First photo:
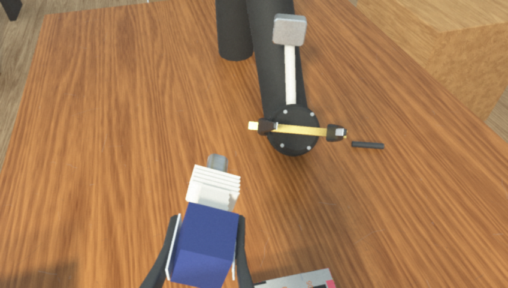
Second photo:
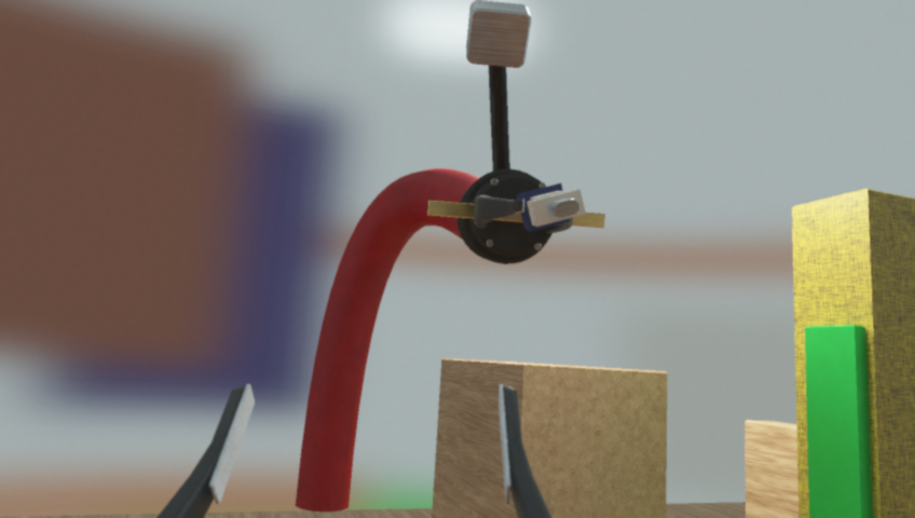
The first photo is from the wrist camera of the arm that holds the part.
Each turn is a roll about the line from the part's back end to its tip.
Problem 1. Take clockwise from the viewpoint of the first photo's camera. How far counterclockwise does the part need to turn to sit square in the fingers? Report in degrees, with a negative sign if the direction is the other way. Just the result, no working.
18.6

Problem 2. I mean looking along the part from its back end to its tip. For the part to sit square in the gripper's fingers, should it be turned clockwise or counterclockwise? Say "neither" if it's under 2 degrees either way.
Counterclockwise

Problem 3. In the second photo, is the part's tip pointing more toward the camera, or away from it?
Toward

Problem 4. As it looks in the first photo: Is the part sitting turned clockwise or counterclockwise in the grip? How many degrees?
18.6 degrees clockwise

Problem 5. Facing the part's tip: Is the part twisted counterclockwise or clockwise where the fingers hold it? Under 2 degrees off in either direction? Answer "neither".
Counterclockwise
